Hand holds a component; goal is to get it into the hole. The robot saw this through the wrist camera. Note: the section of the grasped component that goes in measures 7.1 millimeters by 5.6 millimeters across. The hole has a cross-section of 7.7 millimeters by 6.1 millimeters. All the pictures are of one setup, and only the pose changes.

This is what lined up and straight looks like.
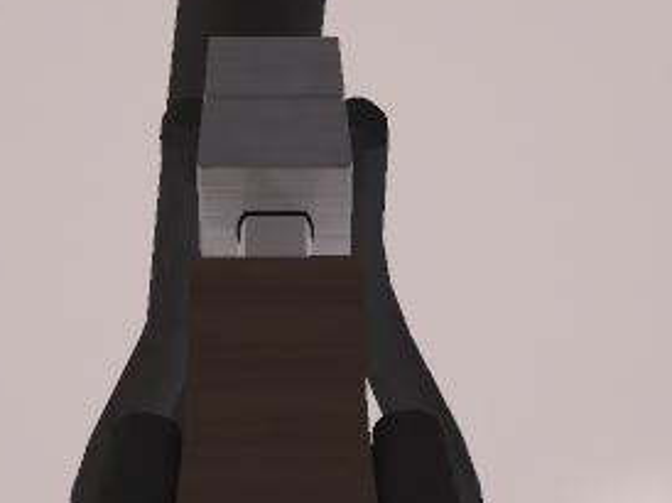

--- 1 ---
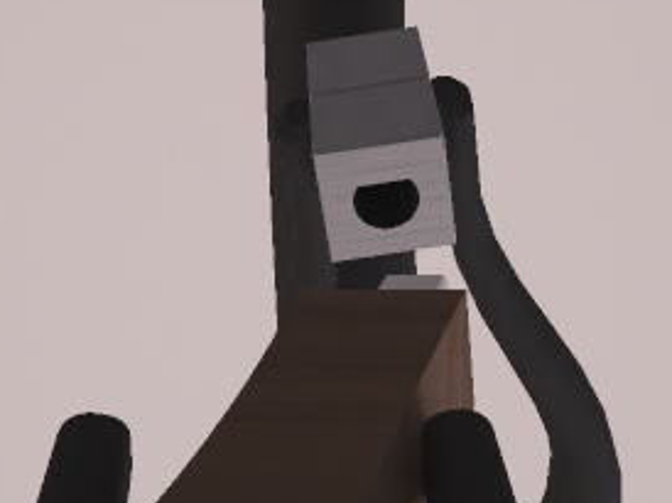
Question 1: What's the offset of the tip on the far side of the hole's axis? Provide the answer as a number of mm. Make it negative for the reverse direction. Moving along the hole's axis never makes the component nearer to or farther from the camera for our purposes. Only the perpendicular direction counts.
-2.0
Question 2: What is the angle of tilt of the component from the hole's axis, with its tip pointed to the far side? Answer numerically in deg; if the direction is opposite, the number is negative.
13
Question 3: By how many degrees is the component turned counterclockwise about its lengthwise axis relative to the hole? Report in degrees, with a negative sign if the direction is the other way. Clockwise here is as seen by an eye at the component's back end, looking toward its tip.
-1
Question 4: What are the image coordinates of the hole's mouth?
[386, 200]
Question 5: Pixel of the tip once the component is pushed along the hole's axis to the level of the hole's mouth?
[398, 183]
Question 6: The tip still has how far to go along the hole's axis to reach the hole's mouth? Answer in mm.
23.4 mm

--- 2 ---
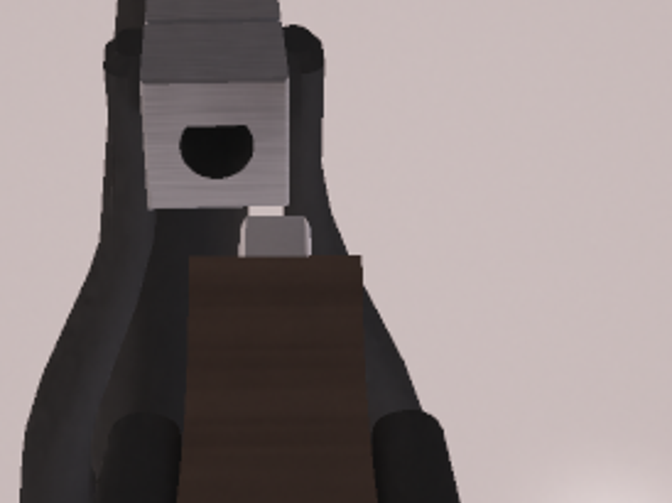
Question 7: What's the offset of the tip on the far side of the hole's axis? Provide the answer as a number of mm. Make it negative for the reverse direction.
4.8
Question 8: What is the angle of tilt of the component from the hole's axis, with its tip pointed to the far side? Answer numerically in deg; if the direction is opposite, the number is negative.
0
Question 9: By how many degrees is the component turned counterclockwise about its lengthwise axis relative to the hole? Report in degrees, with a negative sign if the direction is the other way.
0
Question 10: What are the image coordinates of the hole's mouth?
[216, 146]
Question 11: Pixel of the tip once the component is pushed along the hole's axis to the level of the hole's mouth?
[270, 182]
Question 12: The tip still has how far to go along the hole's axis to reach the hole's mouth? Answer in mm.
10.4 mm
